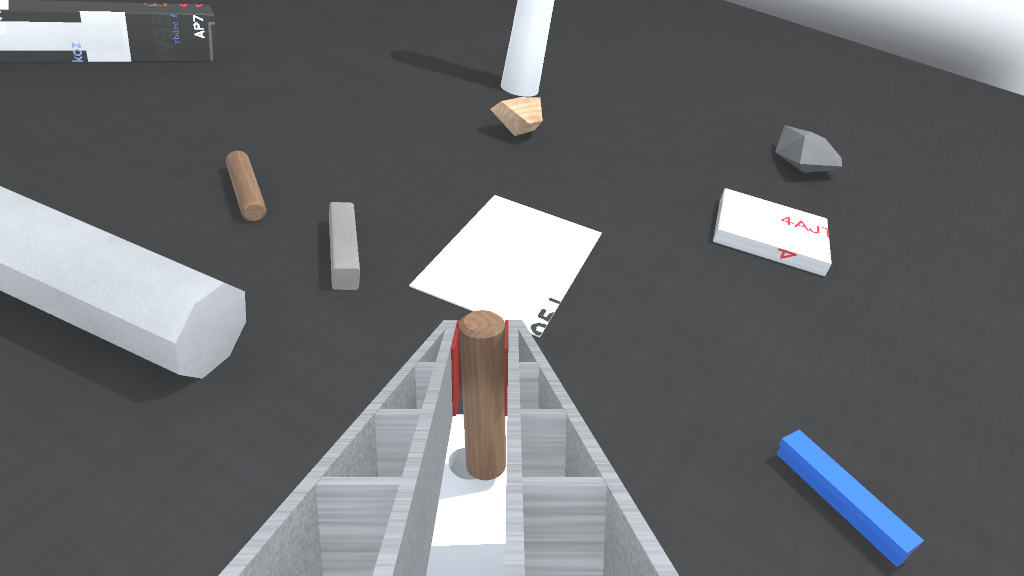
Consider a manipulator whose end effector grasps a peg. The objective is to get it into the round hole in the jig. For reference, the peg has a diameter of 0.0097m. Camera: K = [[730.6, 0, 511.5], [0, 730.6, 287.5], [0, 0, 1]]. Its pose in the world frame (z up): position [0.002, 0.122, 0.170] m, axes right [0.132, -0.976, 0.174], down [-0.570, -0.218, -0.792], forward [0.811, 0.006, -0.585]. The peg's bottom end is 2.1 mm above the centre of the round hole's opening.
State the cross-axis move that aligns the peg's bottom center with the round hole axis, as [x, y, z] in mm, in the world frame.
[2.0, 4.5, 0.0]

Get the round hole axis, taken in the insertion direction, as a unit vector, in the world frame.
[0.00, 0.00, -1.00]

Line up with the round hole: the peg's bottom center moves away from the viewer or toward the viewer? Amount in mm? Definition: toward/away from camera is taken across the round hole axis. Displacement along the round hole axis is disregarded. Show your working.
Bottom at (486, 468), round hole at (468, 463)
Gap along the axis ≈ 2.1 mm
Pushed straight in, it lands at (484, 473)
Its miss has a component of 6.2 px toward the viewer
Scale that way ≈ 3.18 px/mm
Offset = 6.2 / 3.18 = 1.9 mm
So: away, 1.9 mm

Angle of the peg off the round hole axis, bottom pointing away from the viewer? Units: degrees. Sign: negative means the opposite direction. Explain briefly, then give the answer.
Bottom at (486, 468)
30 mm back along its center line: (483, 373)
If it were straight, that would be at (506, 379)
The difference has a component of 2.6 px away from the viewer
At about 3.09 px/mm, that's 2.6 / 3.09 = 0.8 mm
Its top leans asin(0.8 / 30) = 2° that way, so its bottom points toward the viewer
So: -2

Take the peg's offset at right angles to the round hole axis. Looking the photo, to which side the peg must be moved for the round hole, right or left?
Left

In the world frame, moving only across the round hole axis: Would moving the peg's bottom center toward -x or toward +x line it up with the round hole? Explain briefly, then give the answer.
Move to the right ≈ -4.5 mm, along [0.00, -1.00, 0.00]
Move away from the viewer ≈ 2.0 mm, along [1.00, 0.00, 0.00]
x: -4.5 × 0.0 + 2.0 × 1.0 = 2.0 mm
So: +x

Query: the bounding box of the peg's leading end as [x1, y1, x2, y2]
[470, 456, 501, 479]

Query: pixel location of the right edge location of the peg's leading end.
(501, 469)

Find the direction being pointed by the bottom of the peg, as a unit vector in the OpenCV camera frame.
[0.00, 0.83, 0.55]

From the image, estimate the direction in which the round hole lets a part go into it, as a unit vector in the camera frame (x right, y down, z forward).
[-0.17, 0.79, 0.58]

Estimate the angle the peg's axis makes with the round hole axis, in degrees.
10°
